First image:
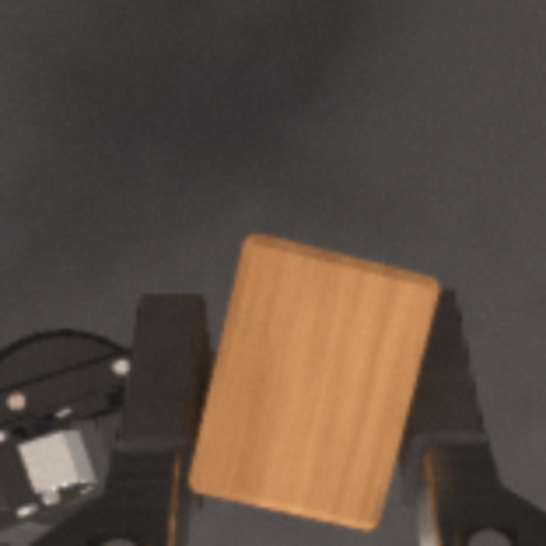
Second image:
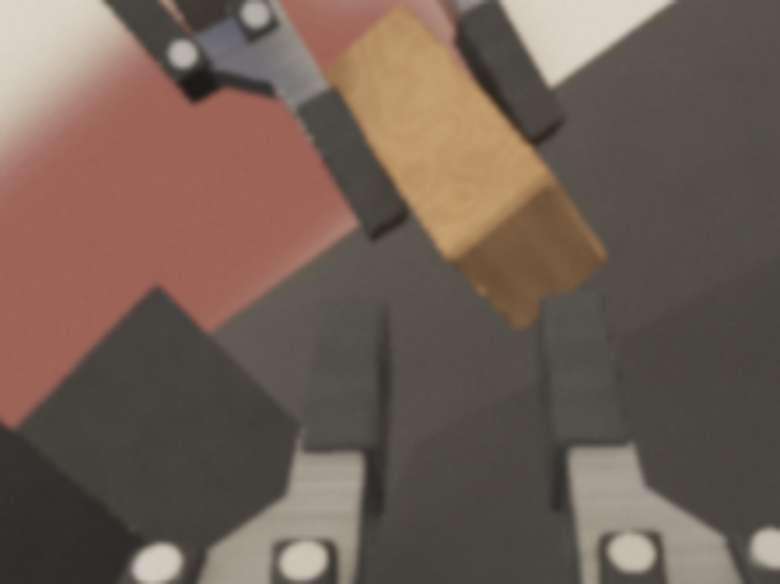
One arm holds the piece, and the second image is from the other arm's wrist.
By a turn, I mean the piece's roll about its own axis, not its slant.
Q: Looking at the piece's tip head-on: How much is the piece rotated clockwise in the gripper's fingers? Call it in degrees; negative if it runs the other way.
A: -15
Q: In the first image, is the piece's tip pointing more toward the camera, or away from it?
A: away
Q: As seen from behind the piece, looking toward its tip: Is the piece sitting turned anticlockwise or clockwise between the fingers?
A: clockwise
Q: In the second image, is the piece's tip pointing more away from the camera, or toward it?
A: toward
